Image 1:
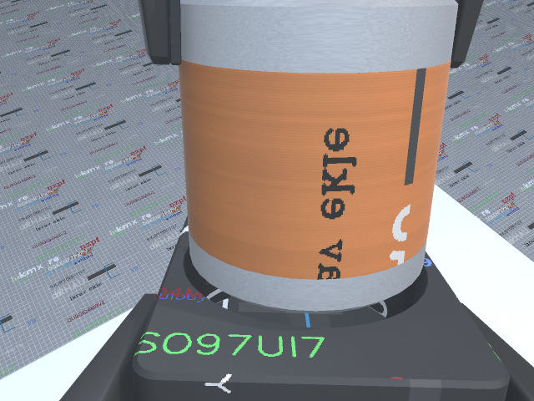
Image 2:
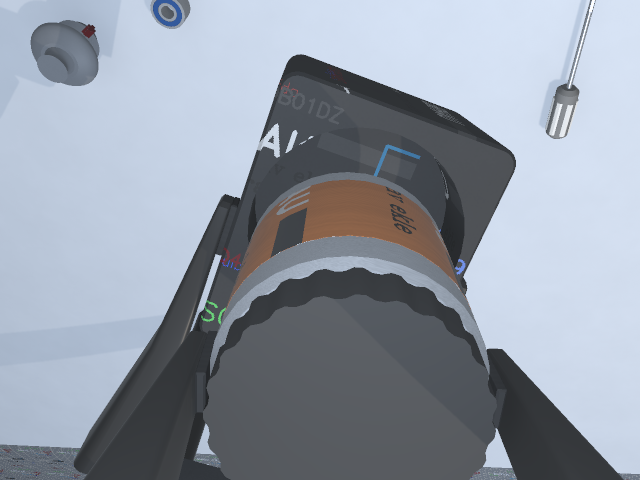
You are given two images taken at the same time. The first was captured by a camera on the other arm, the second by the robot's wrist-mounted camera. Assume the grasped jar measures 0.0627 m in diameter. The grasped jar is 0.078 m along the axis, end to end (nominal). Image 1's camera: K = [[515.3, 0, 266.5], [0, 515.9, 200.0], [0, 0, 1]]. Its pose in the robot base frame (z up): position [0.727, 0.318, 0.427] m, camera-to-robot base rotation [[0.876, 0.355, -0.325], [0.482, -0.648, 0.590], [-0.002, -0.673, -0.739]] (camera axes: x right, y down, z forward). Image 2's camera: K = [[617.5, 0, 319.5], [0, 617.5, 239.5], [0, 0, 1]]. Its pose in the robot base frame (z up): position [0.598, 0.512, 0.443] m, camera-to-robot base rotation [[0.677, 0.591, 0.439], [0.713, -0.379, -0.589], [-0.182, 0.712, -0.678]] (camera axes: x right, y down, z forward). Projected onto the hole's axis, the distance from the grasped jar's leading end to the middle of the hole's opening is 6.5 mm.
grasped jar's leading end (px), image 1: (305, 251)
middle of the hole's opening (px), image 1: (304, 259)
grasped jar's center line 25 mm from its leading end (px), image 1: (307, 165)
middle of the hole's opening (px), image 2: (356, 235)
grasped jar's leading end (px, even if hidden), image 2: (346, 264)
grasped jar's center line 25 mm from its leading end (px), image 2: (346, 301)
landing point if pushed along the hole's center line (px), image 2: (344, 257)
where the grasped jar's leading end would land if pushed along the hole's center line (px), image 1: (303, 272)
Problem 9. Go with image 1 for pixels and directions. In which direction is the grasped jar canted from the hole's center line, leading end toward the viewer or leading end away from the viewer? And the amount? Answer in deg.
3° away
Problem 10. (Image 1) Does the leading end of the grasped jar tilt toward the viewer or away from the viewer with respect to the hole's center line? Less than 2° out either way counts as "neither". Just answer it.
away
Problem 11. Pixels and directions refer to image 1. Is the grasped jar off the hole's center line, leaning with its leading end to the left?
no
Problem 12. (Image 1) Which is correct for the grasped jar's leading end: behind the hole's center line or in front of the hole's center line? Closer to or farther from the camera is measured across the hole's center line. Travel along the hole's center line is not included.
in front
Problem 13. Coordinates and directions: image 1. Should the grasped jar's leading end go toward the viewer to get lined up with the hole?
no
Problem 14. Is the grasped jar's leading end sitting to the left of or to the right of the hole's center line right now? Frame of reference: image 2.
left
